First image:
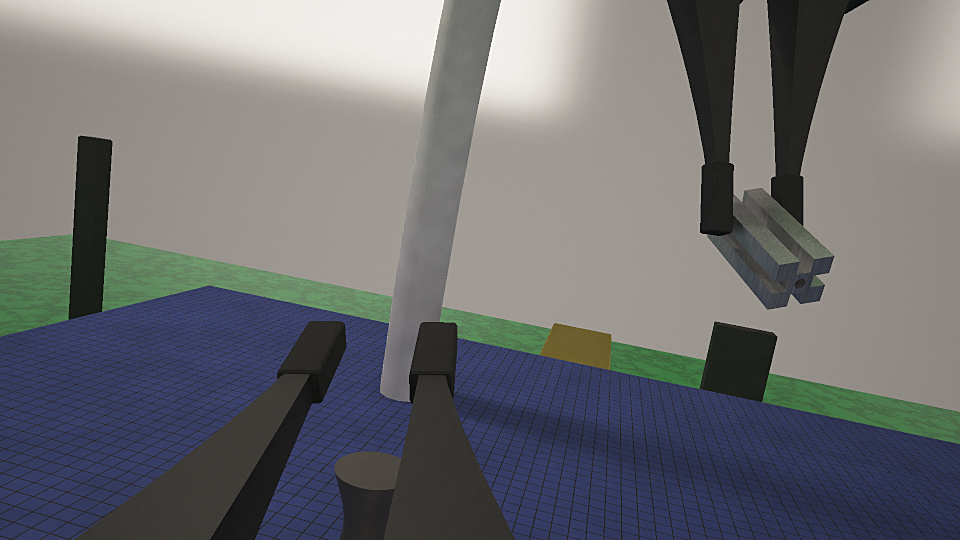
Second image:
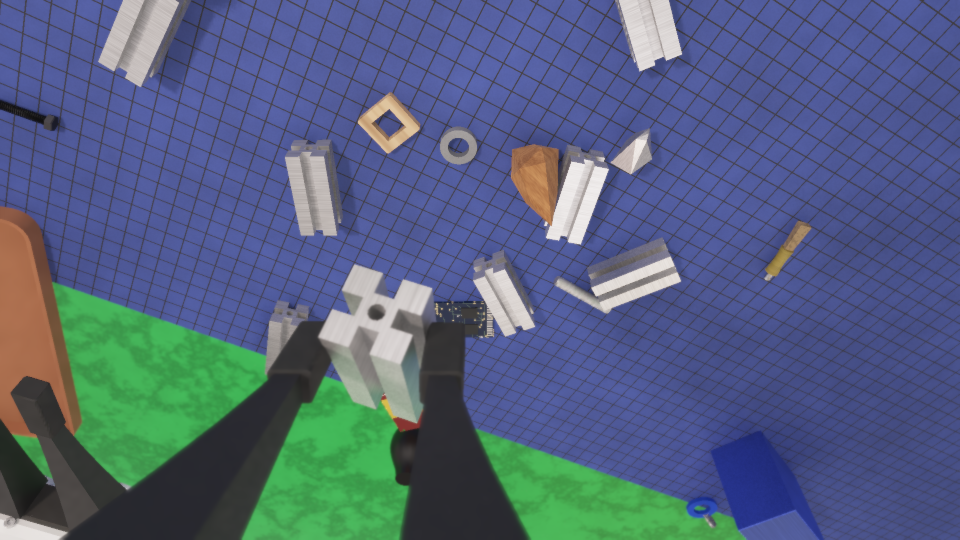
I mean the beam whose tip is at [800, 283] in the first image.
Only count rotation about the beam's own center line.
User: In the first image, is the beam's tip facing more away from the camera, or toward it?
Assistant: Toward
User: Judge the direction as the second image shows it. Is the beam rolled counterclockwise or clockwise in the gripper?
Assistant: Clockwise
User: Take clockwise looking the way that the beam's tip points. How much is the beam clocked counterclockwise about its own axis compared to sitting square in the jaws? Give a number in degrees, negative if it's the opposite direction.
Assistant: -18
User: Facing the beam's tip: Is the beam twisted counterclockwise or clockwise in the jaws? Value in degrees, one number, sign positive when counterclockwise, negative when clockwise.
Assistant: 18
